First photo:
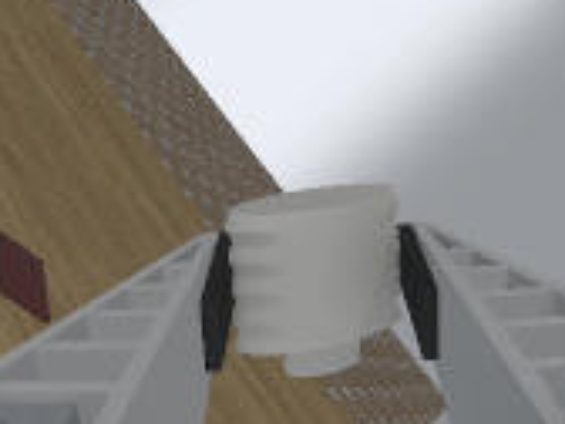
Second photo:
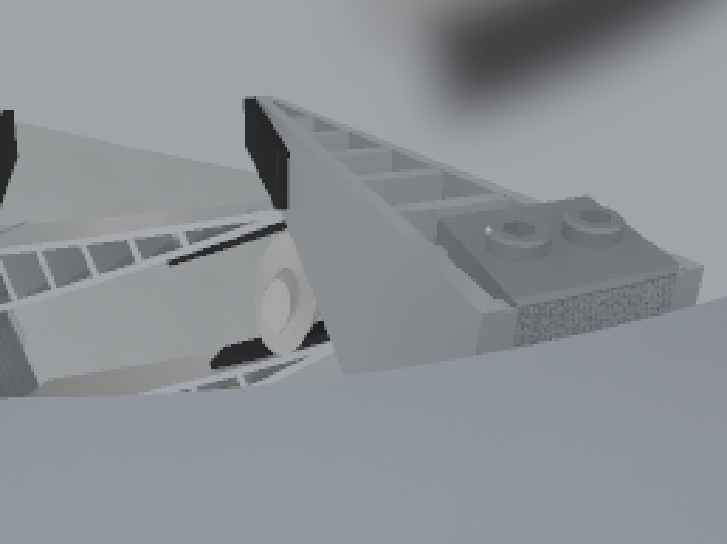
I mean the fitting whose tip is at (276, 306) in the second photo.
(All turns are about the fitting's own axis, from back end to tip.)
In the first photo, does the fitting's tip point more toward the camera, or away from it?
Away
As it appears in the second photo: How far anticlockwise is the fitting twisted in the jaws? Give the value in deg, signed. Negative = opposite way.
-27
